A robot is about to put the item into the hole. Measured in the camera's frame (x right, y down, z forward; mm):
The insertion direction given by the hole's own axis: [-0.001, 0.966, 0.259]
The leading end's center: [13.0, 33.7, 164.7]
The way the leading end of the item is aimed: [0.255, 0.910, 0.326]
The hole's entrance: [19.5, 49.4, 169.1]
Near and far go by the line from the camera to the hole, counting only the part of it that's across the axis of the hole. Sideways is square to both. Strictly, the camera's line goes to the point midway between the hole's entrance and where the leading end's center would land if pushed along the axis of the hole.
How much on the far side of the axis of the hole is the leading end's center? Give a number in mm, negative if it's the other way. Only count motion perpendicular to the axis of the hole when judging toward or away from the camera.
-1
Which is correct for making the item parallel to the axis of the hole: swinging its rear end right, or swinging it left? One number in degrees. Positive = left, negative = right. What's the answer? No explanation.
-14.2
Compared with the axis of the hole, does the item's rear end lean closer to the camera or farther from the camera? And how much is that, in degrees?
Closer, 6.3 degrees
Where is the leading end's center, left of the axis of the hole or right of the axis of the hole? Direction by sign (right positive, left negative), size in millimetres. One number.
-6
